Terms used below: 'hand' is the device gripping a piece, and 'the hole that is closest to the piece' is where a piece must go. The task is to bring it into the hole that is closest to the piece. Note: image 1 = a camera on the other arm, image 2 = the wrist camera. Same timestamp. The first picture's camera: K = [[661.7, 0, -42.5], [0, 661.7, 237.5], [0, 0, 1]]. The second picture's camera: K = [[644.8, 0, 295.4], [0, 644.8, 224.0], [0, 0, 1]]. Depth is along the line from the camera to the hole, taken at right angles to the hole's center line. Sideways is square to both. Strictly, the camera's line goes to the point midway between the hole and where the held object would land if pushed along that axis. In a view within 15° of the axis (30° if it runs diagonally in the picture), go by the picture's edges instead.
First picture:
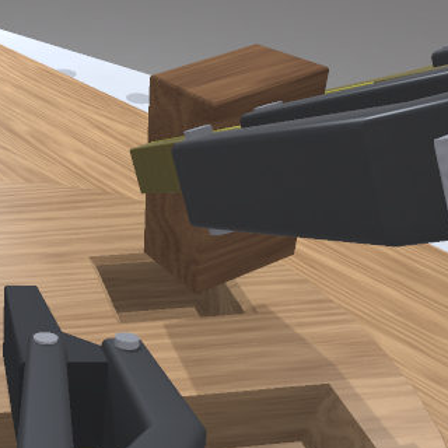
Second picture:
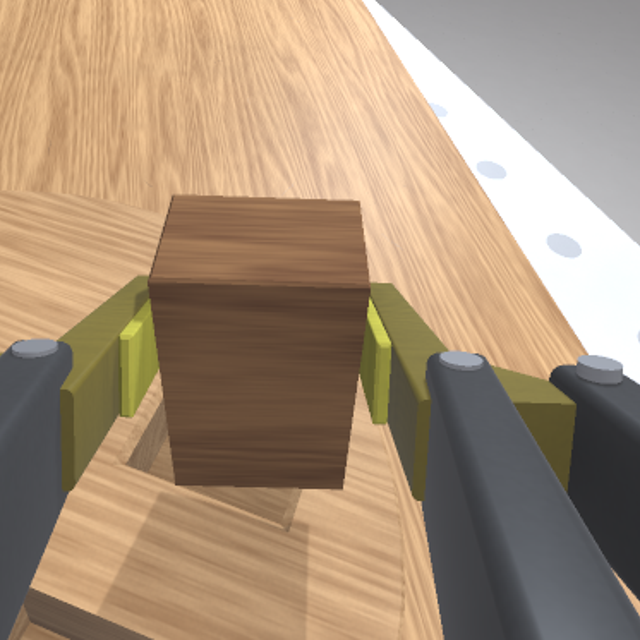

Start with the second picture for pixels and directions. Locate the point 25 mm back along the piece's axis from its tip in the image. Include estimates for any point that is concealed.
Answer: [262, 355]
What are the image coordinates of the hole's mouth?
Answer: [225, 437]
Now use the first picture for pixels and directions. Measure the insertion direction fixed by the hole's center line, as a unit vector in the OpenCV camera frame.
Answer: [0.00, 0.81, 0.59]
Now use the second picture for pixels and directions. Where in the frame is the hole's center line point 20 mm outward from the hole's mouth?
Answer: [231, 385]
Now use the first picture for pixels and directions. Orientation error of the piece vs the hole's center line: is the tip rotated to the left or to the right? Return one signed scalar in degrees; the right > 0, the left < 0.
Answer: +7
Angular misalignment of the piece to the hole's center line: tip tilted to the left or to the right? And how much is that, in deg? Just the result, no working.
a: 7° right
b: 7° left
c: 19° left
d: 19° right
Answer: a
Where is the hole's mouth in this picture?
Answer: [168, 283]
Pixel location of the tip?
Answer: [216, 254]
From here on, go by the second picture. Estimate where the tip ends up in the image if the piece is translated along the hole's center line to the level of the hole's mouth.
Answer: [256, 471]
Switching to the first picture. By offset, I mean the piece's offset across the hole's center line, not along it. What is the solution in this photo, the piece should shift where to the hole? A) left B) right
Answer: A
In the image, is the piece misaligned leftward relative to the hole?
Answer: No
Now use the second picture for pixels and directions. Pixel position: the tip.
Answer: [262, 439]
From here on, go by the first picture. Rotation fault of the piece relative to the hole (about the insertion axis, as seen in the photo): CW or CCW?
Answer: CCW
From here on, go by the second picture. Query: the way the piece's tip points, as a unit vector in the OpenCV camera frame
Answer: [-0.03, 0.80, 0.60]
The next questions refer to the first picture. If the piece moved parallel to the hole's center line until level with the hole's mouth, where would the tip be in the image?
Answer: [206, 292]
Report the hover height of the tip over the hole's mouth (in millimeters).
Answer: 13.5
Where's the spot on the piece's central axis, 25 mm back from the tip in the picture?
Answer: [225, 174]
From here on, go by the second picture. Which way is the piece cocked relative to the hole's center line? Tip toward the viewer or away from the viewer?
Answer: Toward
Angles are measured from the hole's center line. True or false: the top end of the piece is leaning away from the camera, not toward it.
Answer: True
